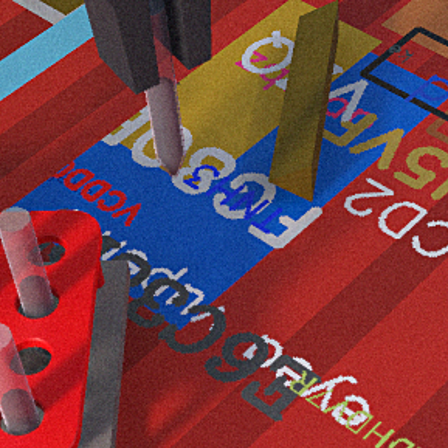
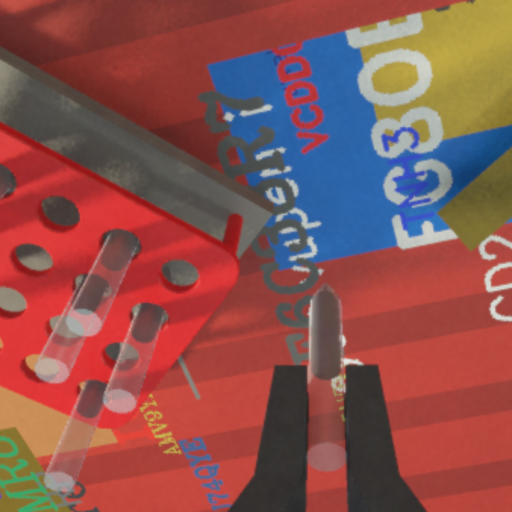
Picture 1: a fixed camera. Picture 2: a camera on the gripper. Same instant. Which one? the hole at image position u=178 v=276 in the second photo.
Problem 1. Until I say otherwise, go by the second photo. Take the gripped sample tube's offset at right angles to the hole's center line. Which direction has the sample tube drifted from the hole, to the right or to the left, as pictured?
It has drifted to the right.
